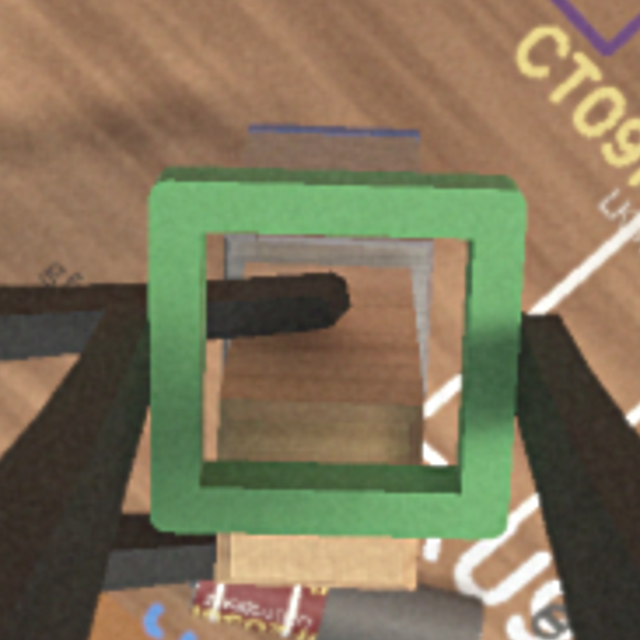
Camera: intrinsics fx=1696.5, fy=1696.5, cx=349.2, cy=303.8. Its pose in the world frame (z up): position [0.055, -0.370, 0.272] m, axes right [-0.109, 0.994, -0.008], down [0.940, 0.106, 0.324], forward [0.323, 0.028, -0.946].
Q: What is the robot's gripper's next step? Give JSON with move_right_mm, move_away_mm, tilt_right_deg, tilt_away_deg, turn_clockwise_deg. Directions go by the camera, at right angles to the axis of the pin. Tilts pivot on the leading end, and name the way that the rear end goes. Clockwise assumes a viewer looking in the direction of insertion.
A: {"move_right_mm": -0.9, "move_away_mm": 16.2, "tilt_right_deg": 0, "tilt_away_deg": 3, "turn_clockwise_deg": 0}
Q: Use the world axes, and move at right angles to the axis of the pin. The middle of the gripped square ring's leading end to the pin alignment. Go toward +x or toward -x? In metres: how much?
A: +x, 0.0162 m
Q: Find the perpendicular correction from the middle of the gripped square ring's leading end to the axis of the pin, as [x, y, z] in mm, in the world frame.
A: [16.2, 0.3, 0.0]
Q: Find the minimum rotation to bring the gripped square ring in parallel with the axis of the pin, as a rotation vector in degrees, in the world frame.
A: [0, 3, 0]
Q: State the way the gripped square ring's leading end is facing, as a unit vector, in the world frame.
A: [0.06, -0.01, -1.00]
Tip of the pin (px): [318, 502]
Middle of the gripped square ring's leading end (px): [333, 342]
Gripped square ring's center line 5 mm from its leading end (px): [333, 359]
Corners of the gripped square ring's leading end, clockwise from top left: [157, 164], [519, 174], [500, 510], [158, 502]
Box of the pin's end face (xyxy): [229, 419, 409, 583]
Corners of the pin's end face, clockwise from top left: [232, 419], [409, 425], [401, 583], [229, 577]
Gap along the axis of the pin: 0.0014 m
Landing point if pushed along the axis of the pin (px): [334, 337]
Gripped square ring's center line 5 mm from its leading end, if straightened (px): [333, 363]
